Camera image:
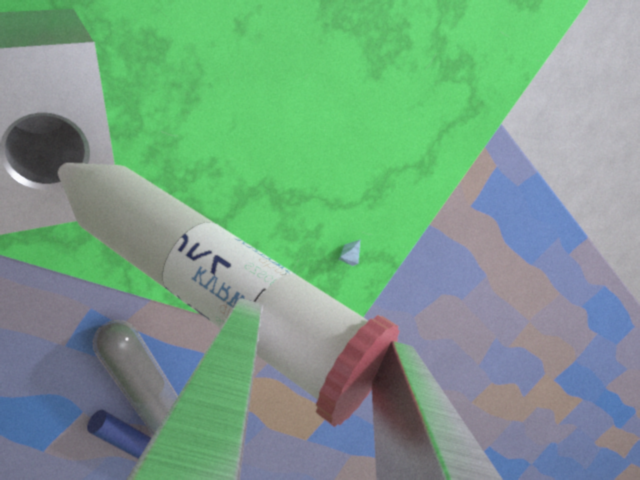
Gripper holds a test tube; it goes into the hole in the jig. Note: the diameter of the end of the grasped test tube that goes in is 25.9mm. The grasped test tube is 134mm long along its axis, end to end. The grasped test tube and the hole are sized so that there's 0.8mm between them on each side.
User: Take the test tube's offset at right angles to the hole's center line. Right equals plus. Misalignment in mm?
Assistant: 5.2 mm
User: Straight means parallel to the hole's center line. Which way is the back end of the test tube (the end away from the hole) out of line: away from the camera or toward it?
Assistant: Away from the camera
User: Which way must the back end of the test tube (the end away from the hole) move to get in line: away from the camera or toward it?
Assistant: Toward it
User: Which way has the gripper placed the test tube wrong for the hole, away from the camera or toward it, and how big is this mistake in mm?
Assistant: Away from the camera, 2.8 mm.
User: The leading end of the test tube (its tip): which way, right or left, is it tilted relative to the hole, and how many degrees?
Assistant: Left, 28°
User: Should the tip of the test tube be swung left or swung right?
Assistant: It should be swung right.
